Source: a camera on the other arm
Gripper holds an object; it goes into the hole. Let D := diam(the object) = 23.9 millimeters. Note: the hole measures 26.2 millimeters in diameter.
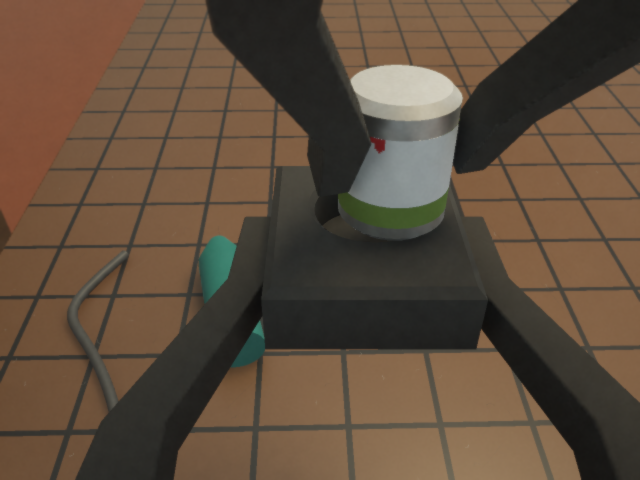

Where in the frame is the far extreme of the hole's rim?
(373, 175)
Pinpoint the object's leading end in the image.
(390, 213)
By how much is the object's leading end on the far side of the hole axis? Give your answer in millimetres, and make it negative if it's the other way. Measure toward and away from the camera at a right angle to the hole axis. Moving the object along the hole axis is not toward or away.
-3.9
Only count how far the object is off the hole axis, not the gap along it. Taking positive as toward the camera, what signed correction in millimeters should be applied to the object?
-3.9 mm
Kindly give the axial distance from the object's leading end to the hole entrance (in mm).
0.4 mm
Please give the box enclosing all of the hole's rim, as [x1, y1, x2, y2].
[314, 175, 427, 238]
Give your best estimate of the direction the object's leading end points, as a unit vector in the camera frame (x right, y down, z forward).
[0.00, 0.80, 0.60]
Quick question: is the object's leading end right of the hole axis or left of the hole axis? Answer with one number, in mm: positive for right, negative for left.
4.7
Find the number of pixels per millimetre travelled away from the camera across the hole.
2.4
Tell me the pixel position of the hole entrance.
(370, 204)
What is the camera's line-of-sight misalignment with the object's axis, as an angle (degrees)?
55°
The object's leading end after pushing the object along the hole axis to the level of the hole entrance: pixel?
(390, 215)
